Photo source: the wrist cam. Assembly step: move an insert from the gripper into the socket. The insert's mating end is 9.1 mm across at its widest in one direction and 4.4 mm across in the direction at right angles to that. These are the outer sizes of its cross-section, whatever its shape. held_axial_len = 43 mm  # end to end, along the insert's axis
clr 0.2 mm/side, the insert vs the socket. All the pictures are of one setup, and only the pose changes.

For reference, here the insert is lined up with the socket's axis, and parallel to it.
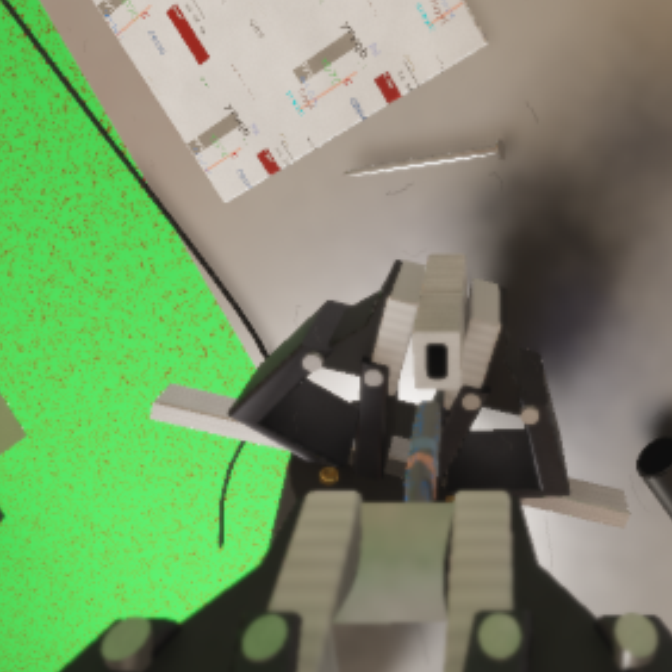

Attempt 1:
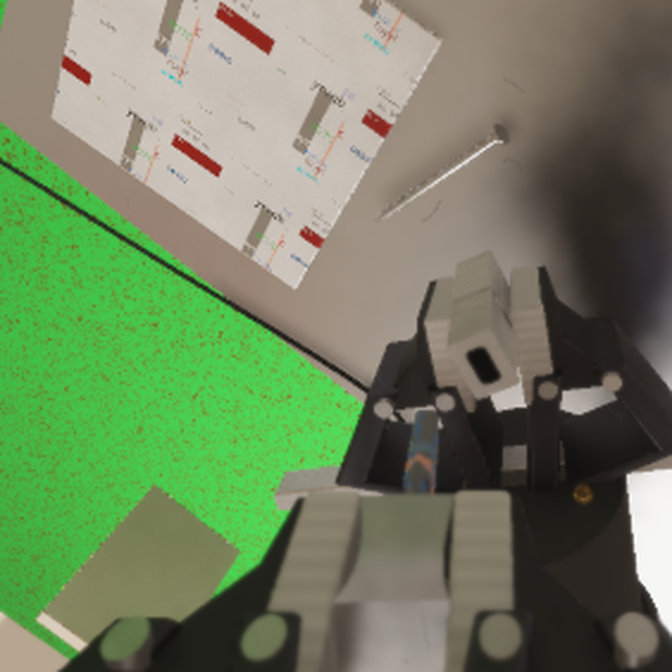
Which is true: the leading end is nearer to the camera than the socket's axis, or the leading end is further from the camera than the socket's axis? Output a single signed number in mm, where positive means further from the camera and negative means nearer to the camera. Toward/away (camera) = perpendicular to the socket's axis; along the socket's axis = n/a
6
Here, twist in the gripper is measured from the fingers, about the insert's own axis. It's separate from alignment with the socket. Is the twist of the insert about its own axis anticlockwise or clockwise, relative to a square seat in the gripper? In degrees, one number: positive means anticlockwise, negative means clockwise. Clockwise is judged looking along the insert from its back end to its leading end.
0
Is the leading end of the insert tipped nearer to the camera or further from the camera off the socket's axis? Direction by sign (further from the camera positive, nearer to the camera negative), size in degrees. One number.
6
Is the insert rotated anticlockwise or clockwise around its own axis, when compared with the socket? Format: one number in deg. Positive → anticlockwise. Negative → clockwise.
-25
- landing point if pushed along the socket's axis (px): [433, 384]
